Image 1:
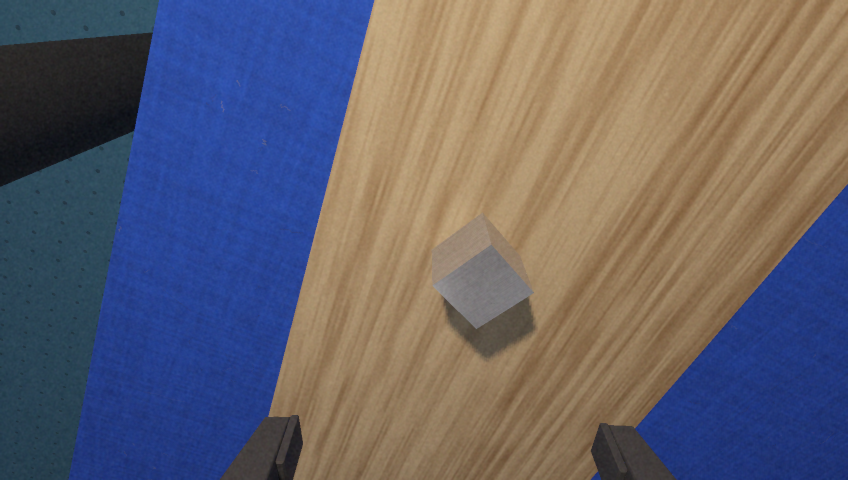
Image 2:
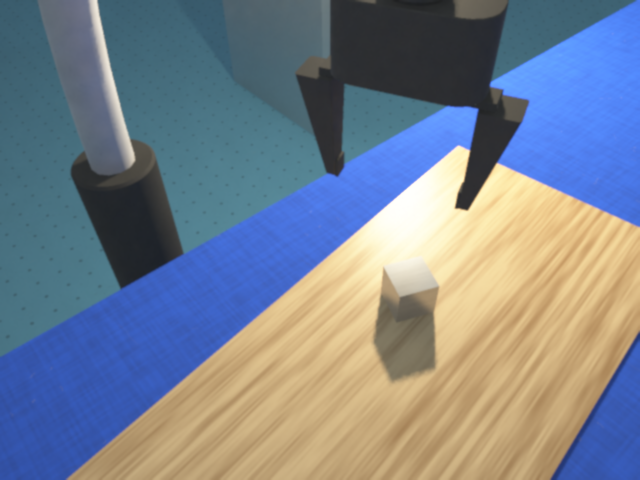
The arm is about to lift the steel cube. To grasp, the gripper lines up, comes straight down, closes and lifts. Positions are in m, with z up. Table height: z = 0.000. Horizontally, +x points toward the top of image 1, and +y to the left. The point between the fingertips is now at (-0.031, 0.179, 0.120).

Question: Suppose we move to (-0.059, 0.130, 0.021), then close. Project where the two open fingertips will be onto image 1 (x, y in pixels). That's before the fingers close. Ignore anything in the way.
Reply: (447, 304) and (612, 308)

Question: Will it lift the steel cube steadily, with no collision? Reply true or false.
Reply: false

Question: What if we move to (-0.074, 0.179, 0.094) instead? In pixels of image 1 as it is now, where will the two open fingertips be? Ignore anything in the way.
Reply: (332, 443) and (552, 449)
